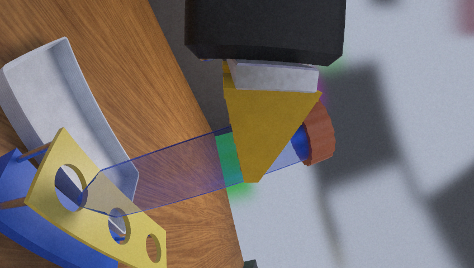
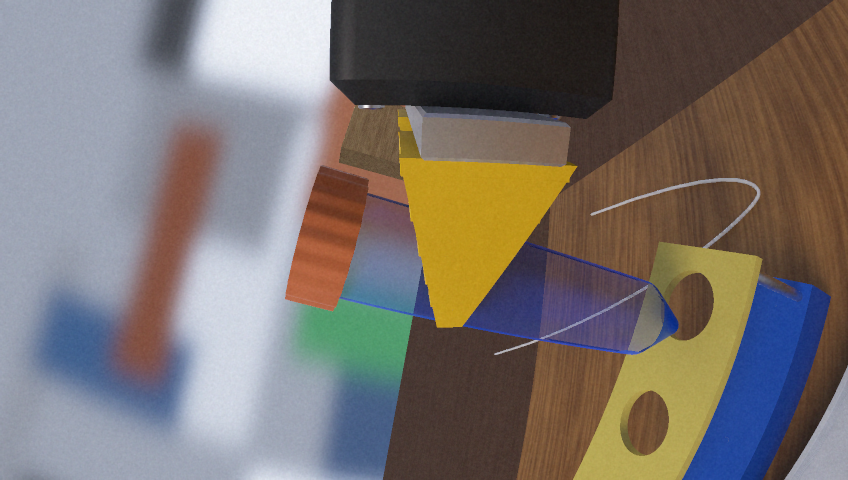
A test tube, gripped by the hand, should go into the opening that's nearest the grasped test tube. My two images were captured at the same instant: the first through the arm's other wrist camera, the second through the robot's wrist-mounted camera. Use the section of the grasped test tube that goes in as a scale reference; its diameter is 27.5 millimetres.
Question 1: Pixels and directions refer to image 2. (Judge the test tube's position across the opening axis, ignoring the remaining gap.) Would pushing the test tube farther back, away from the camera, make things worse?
Yes
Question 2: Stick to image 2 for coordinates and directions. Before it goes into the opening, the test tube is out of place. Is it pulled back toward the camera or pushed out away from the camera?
Pushed out
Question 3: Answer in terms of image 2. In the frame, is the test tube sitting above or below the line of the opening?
Below
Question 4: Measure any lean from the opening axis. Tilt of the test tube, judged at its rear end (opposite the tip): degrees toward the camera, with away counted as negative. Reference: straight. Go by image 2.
4°
